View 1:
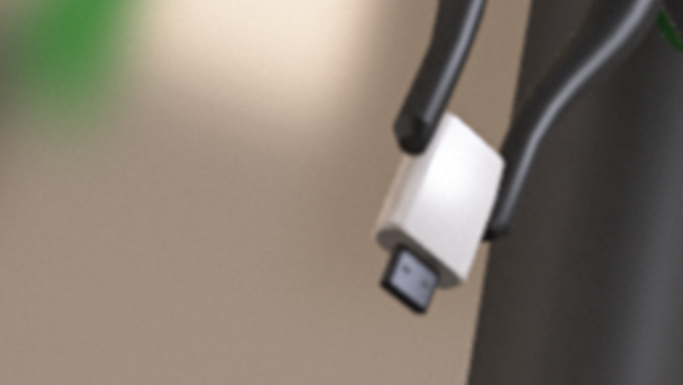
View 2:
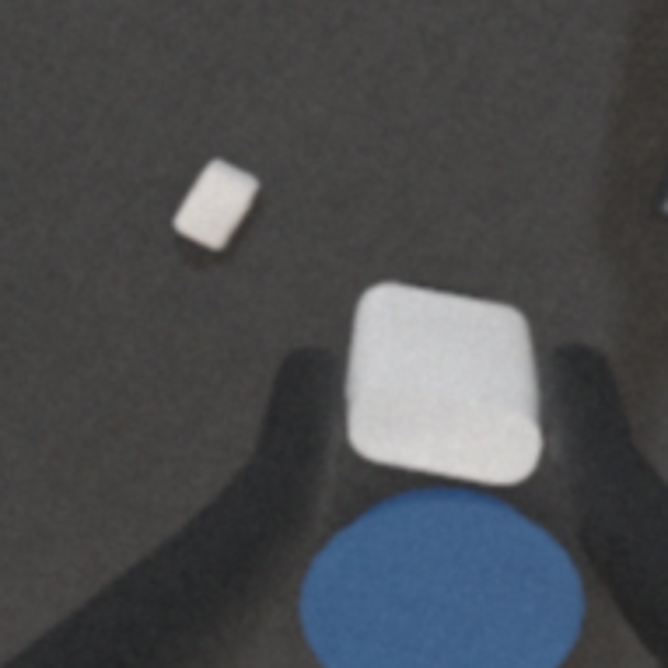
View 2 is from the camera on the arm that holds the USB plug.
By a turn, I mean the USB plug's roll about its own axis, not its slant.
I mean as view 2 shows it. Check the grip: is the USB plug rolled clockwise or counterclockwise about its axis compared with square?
clockwise

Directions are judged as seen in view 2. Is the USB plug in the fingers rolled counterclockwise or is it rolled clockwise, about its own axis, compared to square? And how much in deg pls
13° clockwise

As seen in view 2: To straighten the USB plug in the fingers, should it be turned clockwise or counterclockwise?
counterclockwise

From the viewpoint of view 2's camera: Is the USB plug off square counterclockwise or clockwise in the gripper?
clockwise
